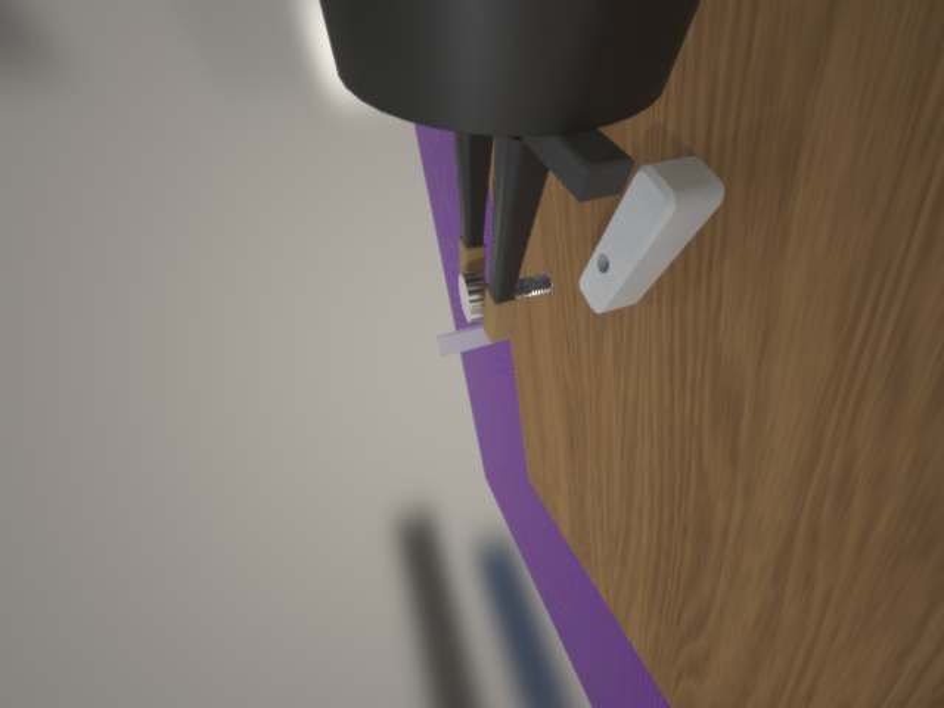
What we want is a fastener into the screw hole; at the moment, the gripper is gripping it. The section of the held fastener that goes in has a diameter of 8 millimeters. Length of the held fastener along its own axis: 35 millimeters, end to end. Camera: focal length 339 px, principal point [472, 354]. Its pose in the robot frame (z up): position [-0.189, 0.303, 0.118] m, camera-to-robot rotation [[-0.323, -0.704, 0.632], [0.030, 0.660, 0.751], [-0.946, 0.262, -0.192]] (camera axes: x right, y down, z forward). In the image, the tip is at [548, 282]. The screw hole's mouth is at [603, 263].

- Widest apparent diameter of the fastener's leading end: 19 px
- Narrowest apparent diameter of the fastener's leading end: 8 px
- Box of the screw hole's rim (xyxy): [597, 253, 609, 273]
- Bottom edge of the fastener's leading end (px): [550, 291]
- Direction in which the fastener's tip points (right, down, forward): [0.96, -0.21, 0.16]
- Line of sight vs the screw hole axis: 55°
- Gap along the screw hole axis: 33.5 mm
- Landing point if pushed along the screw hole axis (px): [620, 264]
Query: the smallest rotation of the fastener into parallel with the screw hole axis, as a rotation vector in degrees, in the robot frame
[0, -4, 0]
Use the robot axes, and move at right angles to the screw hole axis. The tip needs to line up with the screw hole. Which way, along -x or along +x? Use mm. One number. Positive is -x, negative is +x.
-10.4
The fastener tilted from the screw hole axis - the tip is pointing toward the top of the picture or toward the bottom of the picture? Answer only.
Down
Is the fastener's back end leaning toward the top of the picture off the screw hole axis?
Yes
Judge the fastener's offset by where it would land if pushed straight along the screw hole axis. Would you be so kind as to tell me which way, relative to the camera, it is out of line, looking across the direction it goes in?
Toward the camera
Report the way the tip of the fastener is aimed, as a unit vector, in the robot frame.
[-0.06, 0.01, -1.00]
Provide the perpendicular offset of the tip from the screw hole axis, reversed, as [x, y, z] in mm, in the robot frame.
[10.4, 6.0, 0.0]
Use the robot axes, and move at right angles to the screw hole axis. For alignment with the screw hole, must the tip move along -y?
No
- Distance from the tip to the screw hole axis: 12.0 mm
